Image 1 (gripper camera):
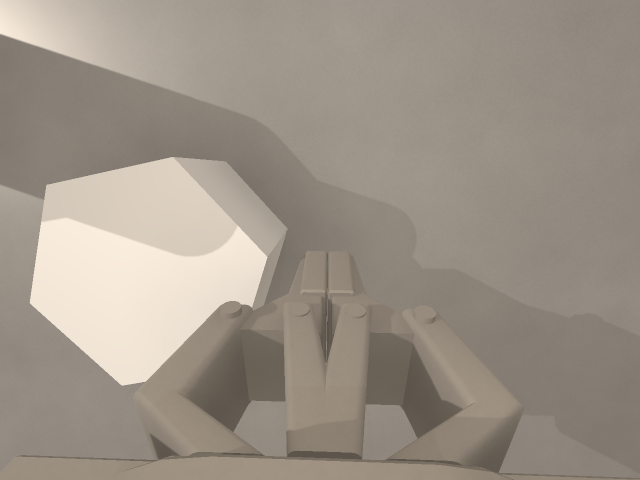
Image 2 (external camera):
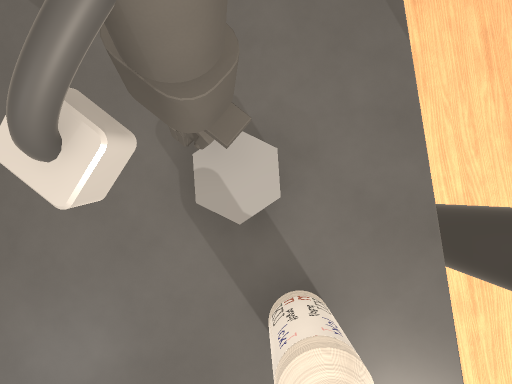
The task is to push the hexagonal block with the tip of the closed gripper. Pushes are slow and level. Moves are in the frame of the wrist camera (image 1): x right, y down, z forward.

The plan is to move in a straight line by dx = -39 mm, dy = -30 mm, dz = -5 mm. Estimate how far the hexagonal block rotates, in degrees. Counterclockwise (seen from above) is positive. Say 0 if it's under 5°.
38
